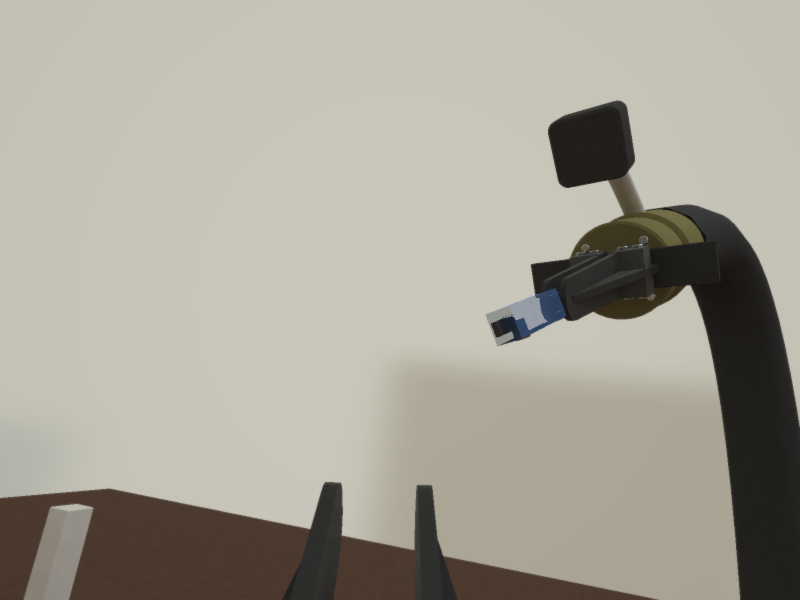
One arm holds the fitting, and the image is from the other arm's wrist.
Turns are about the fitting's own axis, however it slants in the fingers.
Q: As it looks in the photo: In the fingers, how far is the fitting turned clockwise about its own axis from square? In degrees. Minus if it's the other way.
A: -14
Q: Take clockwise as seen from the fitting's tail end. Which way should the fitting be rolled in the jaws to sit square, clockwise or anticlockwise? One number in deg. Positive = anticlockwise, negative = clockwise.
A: +14
